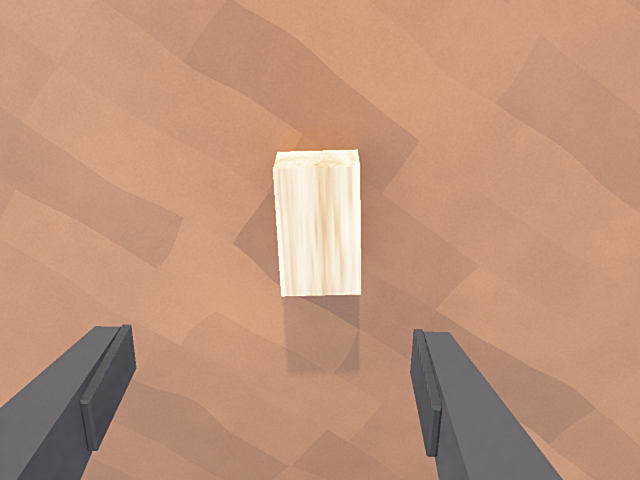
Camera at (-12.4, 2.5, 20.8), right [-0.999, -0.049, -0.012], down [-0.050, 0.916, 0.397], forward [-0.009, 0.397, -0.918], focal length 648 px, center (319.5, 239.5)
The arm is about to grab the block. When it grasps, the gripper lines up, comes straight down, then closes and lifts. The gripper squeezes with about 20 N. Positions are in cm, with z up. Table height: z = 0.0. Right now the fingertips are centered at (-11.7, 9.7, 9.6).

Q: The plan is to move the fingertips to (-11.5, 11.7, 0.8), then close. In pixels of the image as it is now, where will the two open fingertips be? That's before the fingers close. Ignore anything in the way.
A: (203, 251) and (368, 254)

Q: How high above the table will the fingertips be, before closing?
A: 0.8 cm

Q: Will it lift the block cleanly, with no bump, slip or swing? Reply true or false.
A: true

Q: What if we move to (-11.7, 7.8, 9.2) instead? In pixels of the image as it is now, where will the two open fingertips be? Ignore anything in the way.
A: (134, 251) and (419, 255)

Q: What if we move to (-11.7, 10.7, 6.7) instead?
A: (169, 315) and (393, 319)

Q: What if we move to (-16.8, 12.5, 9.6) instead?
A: (376, 463) and (631, 468)

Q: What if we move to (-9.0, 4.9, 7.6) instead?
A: (12, 79) and (291, 83)

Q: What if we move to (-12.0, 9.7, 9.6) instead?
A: (150, 345) and (427, 349)

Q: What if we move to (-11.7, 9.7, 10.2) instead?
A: (125, 361) and (414, 366)

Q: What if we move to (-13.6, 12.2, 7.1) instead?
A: (244, 378) and (465, 381)
